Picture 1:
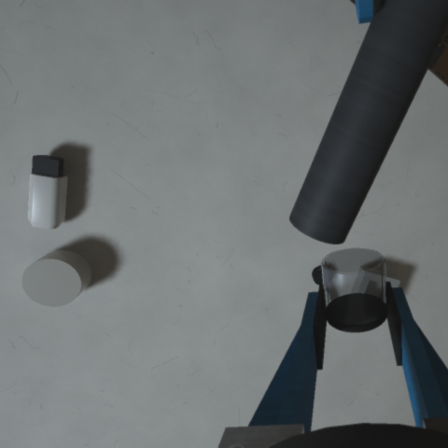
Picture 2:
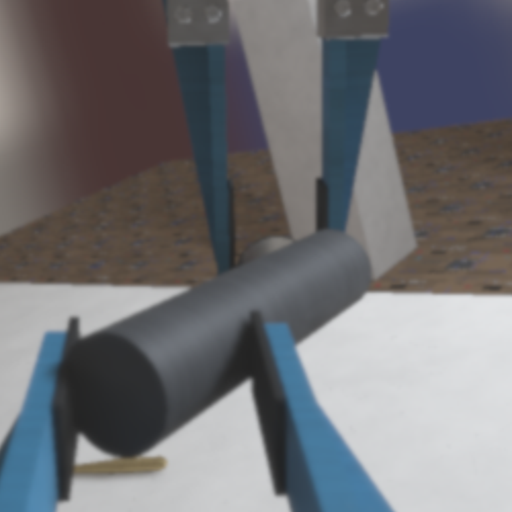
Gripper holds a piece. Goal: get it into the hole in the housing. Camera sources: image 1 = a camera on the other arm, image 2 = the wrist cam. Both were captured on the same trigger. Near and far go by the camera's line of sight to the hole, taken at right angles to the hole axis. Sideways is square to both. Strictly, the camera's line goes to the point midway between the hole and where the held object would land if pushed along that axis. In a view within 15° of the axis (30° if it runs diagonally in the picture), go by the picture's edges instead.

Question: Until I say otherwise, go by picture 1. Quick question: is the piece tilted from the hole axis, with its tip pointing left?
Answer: Yes

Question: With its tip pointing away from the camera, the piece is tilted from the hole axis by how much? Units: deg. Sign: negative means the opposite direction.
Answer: 3

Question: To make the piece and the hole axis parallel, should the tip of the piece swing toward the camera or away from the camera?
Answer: Toward

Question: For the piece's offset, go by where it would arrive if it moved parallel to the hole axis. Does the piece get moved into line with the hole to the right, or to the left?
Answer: right

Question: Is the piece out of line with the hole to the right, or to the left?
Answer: left

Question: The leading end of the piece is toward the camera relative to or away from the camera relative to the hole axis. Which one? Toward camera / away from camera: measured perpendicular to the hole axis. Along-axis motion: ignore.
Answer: Toward

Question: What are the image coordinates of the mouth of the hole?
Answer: (353, 259)

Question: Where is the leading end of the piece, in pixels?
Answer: (317, 228)

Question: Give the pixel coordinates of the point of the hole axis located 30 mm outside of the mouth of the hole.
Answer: (348, 183)

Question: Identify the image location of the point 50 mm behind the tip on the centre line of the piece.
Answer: (381, 85)

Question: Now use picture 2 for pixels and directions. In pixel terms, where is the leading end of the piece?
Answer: (332, 269)

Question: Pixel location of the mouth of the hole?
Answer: (281, 297)

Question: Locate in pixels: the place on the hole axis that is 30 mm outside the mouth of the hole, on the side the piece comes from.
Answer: (290, 332)

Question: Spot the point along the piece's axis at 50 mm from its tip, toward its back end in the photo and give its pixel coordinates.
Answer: (246, 318)

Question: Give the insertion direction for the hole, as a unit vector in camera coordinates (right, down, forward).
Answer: [0.10, -0.16, 0.98]

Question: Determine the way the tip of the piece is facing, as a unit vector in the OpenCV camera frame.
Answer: [0.55, -0.12, 0.83]

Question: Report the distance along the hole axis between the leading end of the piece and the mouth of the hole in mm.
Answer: 18 mm

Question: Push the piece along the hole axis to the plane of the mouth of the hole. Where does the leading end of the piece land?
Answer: (323, 252)

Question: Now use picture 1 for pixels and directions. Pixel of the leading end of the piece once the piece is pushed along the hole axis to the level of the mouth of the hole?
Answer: (321, 275)
